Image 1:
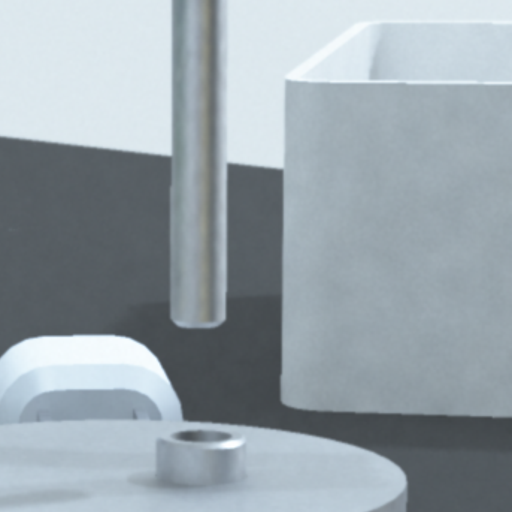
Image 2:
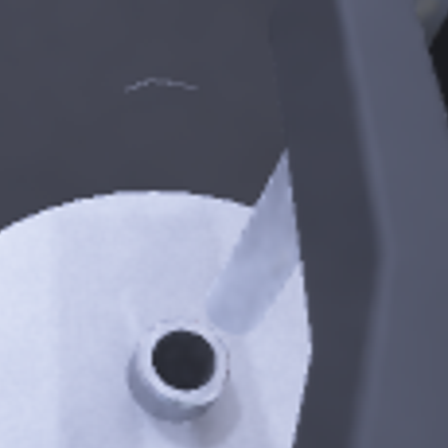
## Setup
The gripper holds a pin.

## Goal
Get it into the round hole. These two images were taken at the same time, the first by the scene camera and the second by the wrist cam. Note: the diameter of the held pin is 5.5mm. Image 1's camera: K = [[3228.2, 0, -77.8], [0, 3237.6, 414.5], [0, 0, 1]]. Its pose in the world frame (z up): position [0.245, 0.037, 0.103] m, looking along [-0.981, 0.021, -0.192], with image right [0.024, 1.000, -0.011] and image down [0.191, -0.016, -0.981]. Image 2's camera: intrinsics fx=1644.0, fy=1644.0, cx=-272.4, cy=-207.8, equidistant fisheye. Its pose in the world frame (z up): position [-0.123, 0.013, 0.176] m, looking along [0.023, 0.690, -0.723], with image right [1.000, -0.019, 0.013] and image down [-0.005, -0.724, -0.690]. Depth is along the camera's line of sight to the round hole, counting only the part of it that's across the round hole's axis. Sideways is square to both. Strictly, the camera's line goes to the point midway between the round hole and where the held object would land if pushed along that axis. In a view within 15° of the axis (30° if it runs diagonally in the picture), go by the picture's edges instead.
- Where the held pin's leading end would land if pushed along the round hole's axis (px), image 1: (197, 438)
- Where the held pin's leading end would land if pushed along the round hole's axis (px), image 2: (199, 364)
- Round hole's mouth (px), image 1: (201, 436)
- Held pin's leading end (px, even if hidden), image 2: (233, 309)
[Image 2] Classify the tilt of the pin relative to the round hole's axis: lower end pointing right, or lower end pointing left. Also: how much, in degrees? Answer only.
0°
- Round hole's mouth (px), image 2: (184, 360)
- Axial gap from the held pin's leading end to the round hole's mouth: 11.8 mm
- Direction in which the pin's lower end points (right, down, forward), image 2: [-0.01, 0.69, 0.72]
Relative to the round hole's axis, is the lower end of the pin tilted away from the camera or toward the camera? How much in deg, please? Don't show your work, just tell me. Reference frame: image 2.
0°
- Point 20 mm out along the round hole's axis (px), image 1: (202, 241)
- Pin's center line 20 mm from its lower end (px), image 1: (199, 126)
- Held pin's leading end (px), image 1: (198, 324)
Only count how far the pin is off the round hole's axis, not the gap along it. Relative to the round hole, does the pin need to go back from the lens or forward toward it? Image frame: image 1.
Back from the lens, 1.5 mm.
